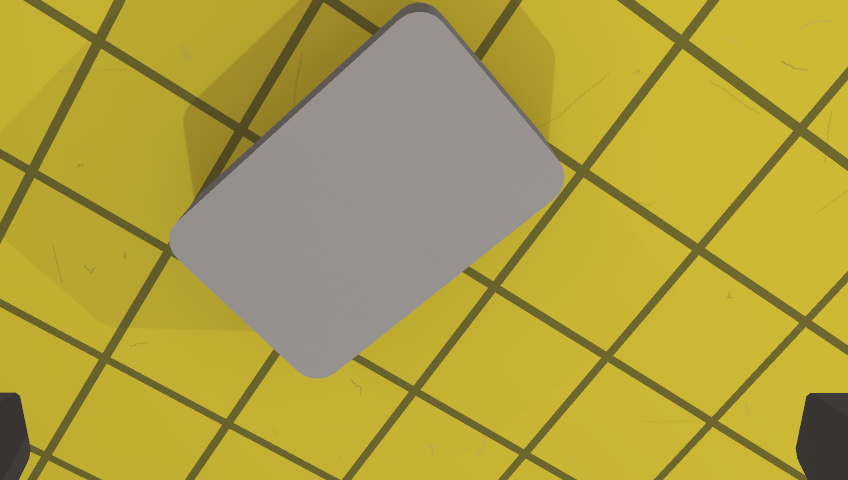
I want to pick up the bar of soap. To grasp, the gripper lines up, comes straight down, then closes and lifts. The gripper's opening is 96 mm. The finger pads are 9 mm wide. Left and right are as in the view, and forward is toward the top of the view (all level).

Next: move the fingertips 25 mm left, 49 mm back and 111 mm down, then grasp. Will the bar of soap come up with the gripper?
No.
